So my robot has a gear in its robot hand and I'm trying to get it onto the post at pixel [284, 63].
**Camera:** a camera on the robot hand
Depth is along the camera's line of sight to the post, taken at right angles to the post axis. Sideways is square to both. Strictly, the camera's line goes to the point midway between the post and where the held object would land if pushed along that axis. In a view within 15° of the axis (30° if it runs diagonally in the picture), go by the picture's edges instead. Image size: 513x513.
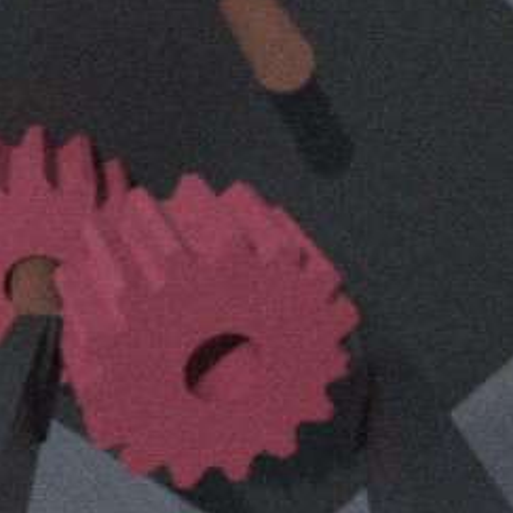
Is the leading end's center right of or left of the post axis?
left

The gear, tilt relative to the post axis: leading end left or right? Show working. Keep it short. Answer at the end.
Leading end at (181, 298)
10 mm back along its center line: (207, 342)
If it were straight, that would be at (192, 343)
The difference has a component of 14.5 px right
At about 8.91 px/mm, that's 14.5 / 8.91 = 1.6 mm
Its rear end leans asin(1.6 / 10) = 9° that way, so its leading end points left
Answer: left

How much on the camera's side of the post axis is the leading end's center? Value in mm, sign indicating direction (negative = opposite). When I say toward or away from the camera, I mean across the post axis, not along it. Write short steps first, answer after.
Leading end at (181, 298), post at (284, 63)
Gap along the axis ≈ 4.2 mm
Pushed straight on, it lands at (177, 281)
Its miss has a component of 163.5 px away from the camera
Scale that way ≈ 7.71 px/mm
Offset = 163.5 / 7.71 = 21.2 mm
Answer: -21.2
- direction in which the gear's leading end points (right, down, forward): [-0.30, -0.48, 0.82]
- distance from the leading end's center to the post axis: 29.7 mm
